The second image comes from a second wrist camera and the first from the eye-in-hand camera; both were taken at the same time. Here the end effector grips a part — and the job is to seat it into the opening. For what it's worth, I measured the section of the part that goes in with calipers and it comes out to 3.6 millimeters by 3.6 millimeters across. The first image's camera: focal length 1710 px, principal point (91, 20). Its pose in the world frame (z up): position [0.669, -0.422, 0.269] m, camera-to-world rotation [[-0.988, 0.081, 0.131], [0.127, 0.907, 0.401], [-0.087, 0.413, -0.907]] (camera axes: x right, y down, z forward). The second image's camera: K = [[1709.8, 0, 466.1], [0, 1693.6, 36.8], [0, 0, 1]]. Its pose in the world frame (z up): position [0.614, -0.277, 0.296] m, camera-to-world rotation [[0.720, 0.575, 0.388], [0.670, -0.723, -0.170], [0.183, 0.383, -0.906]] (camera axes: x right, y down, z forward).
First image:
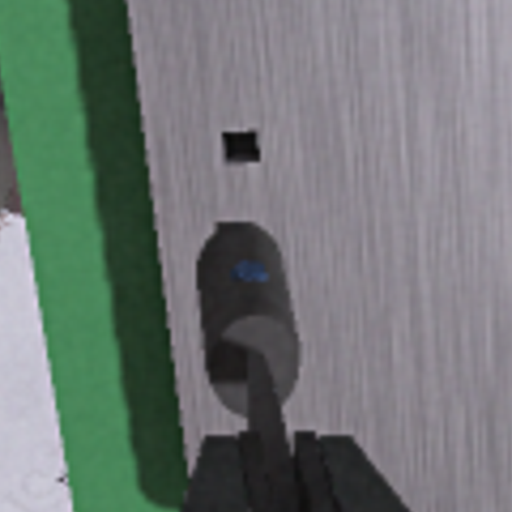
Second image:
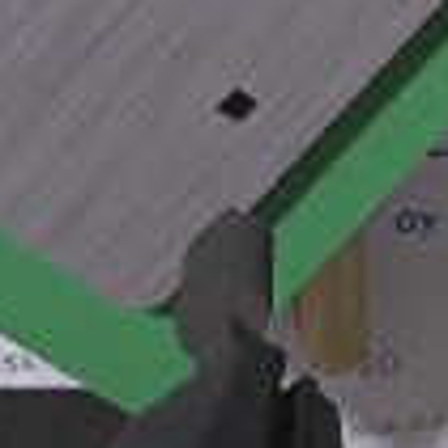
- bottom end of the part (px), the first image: (234, 238)
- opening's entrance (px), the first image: (241, 147)
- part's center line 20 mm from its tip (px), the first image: (253, 360)
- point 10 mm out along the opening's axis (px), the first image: (240, 195)
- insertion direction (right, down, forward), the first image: [0.09, -0.41, 0.91]
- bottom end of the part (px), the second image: (231, 225)
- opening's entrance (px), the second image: (238, 107)
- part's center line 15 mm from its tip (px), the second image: (225, 294)
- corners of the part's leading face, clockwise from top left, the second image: (207, 224), (232, 204), (255, 226), (230, 246)
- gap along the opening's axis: 24.0 mm
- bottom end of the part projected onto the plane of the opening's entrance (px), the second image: (219, 129)
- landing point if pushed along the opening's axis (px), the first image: (236, 117)
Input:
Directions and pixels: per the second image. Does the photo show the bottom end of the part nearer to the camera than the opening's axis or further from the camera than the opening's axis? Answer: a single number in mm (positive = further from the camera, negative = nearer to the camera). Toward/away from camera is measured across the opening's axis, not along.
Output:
2.6
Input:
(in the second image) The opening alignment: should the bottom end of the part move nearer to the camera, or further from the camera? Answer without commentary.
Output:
nearer
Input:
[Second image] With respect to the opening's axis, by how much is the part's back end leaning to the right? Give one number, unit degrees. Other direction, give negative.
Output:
-5
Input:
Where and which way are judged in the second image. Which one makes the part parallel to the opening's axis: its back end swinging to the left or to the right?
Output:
right
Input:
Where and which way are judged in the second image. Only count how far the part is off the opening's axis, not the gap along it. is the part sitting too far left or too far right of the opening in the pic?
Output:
too far left
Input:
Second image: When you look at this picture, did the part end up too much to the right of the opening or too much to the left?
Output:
left
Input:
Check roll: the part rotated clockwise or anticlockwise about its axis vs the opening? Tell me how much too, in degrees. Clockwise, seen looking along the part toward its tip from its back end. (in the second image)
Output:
Can't tell exactly from this view: probably between 11° clockwise and 21° anticlockwise. A closer look or another angle would help.
